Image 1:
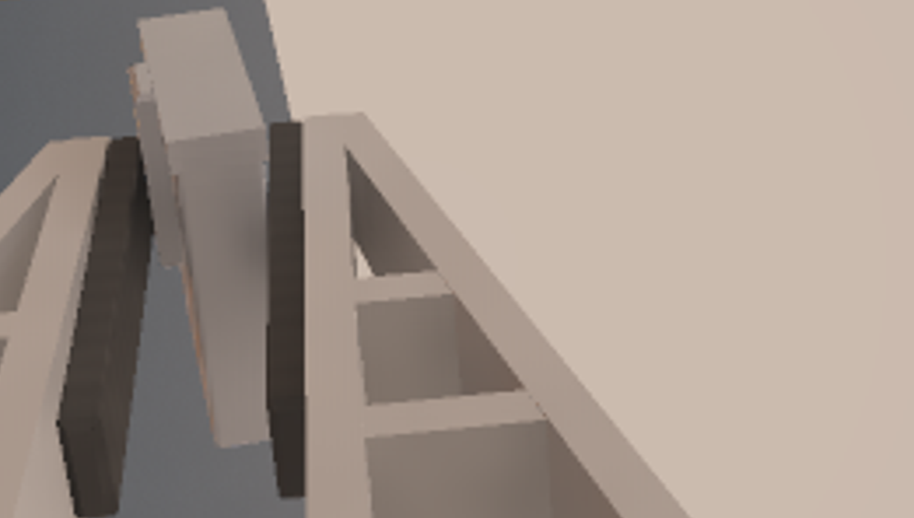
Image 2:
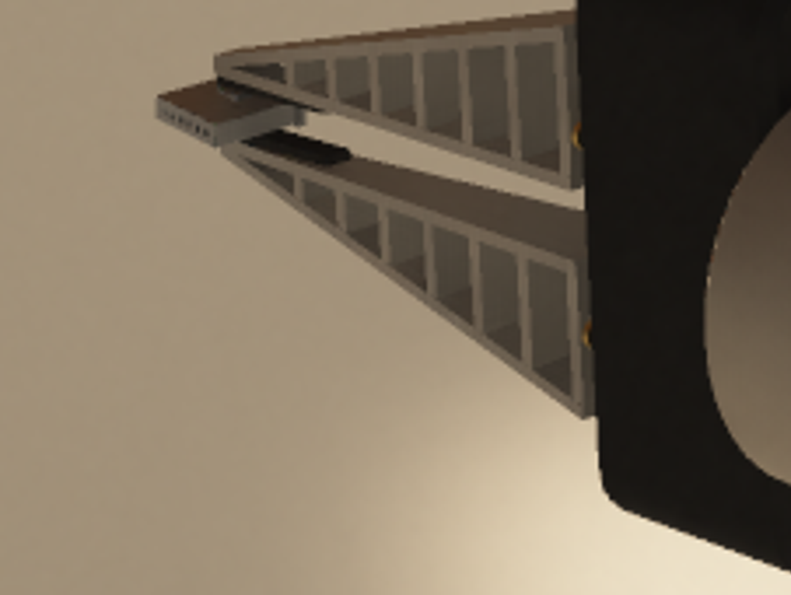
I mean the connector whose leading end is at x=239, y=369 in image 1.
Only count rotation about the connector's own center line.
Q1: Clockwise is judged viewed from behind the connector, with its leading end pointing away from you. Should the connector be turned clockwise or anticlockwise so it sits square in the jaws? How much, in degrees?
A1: Clockwise, 8°

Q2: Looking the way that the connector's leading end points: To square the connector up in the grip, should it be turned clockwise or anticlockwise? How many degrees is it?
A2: Clockwise, 8°

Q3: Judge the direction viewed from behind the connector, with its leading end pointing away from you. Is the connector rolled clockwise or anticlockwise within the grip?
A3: Anticlockwise

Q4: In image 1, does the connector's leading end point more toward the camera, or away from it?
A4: Away
